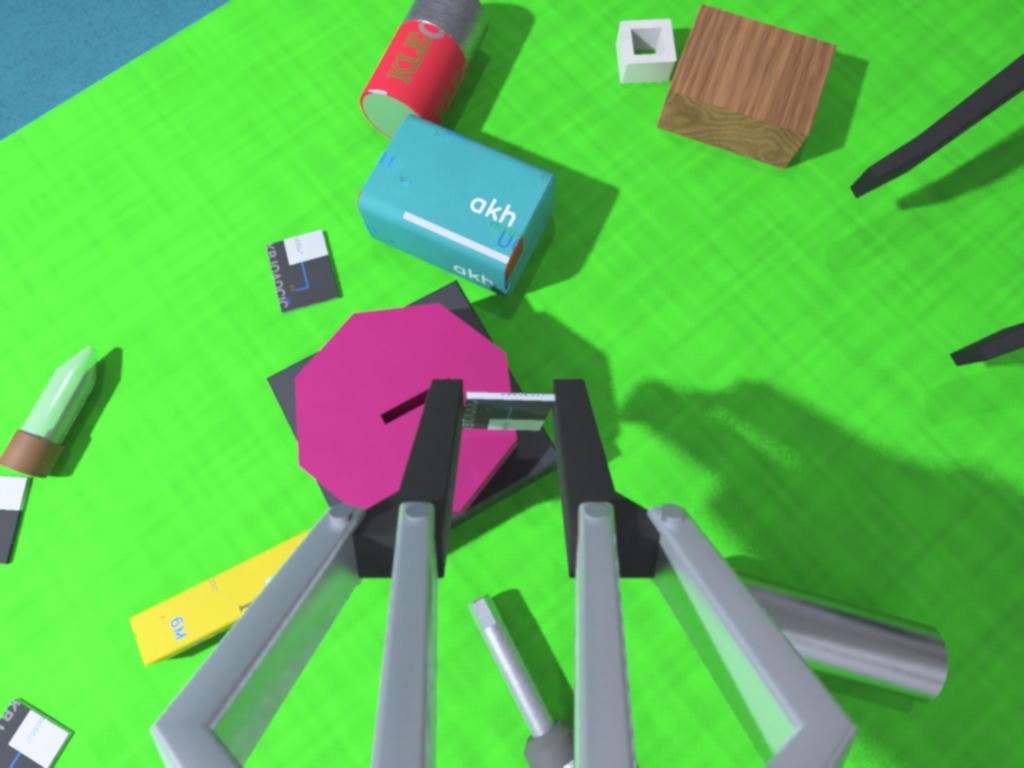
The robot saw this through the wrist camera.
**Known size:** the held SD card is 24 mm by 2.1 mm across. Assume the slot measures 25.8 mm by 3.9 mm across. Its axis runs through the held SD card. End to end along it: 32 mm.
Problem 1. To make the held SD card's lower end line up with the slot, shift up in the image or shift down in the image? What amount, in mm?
Up, 10.1 mm

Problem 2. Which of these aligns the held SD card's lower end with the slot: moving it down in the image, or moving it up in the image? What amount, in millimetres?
Up, 10.1 mm

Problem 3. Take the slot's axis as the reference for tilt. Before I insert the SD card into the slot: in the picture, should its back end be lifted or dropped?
Dropped

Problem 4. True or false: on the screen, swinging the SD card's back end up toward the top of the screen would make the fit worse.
True

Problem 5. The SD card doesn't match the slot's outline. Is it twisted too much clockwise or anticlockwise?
clockwise

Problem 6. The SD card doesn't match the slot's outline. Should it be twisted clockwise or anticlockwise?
anticlockwise
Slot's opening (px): (417, 401)
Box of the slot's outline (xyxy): [379, 377, 454, 425]
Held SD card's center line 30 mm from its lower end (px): (510, 398)
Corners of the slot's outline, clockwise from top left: (379, 414), (449, 377), (454, 387), (385, 425)
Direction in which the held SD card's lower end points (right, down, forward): [-0.10, 0.31, 0.94]
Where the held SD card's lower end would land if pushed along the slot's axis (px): (501, 431)
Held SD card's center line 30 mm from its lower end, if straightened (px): (499, 404)
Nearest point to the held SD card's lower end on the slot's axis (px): (414, 395)
